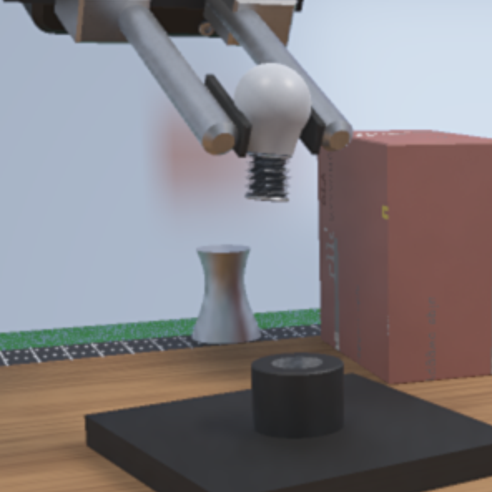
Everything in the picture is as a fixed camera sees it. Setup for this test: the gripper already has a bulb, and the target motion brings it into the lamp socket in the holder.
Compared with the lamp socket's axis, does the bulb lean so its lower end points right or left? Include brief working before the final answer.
Lower end at [266, 199]
30 mm back along its center line: [273, 81]
If it were straight, that would be at [263, 80]
The difference has a component of 10.5 px right
At about 3.99 px/mm, that's 10.5 / 3.99 = 2.6 mm
Its top leans asin(2.6 / 30) = 5° that way, so its lower end points left
So: Left
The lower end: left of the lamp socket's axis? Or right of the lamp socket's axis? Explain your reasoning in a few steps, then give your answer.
Lower end at [266, 199], lamp socket at [297, 362]
Gap along the axis ≈ 43.4 mm
Pushed straight in, it lands at [271, 362]
Its miss has a component of 25.4 px left
Scale that way ≈ 3.78 px/mm
Offset = 25.4 / 3.78 = 6.7 mm
So: Left
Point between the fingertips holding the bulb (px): [283, 141]
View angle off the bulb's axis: 86 degrees
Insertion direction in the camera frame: [-0.01, 0.97, 0.25]
